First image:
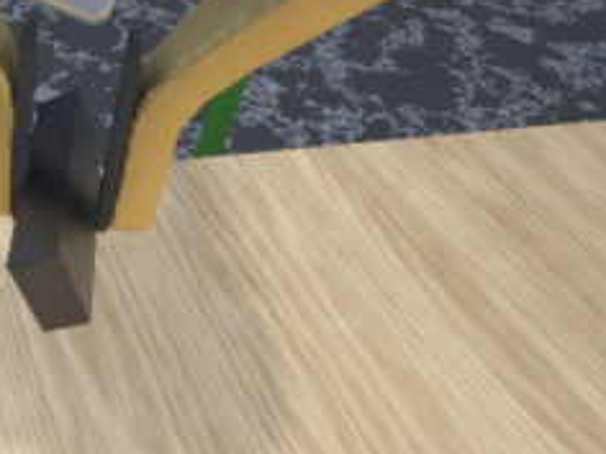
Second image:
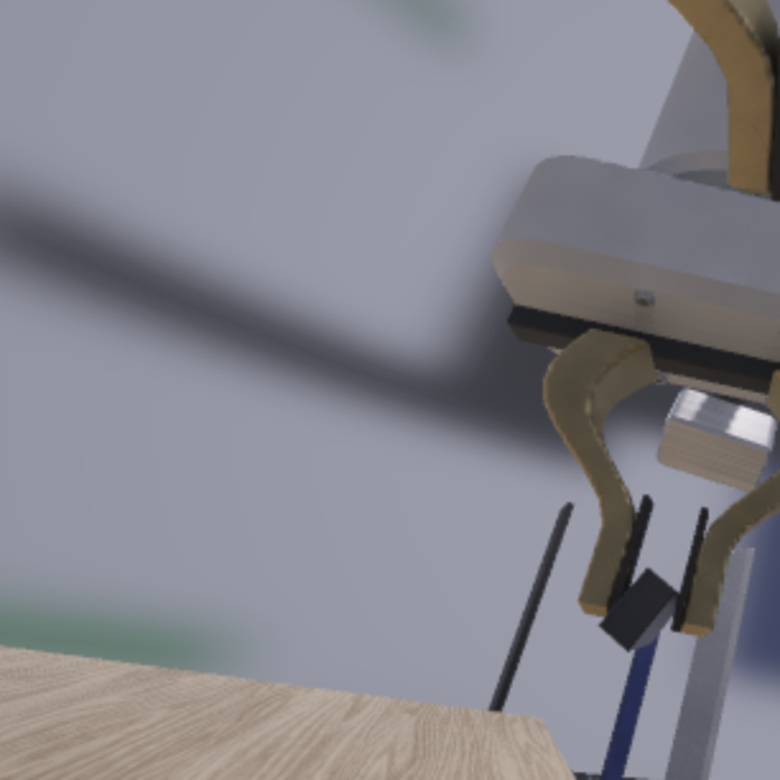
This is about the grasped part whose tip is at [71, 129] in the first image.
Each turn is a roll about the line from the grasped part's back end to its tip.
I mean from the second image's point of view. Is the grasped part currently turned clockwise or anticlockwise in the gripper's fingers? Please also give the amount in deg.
27° clockwise
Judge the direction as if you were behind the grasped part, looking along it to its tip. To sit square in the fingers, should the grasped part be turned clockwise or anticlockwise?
clockwise
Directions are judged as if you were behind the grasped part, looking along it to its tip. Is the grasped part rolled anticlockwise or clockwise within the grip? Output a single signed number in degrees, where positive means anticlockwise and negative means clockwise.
27
